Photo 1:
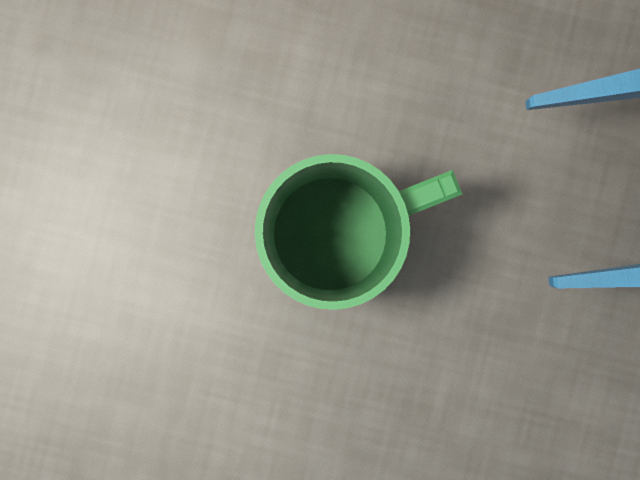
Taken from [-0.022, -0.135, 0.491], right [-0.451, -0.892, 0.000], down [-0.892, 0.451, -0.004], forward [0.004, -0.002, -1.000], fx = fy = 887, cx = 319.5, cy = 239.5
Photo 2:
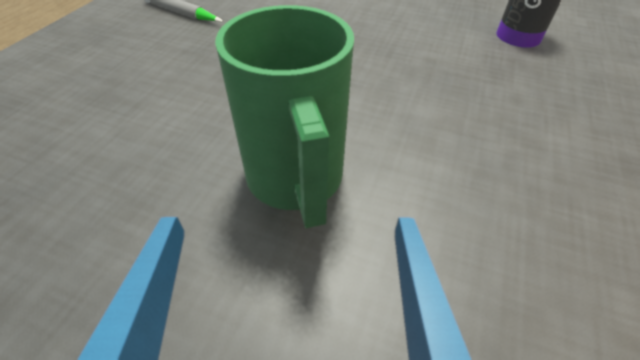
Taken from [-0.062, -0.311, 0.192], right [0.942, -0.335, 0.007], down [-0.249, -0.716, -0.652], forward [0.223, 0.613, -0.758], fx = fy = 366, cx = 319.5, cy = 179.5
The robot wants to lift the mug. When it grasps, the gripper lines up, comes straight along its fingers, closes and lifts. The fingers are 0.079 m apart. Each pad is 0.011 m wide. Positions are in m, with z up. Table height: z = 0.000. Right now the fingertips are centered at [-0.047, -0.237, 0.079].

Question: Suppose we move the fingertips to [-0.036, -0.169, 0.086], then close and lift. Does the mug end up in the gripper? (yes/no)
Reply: yes
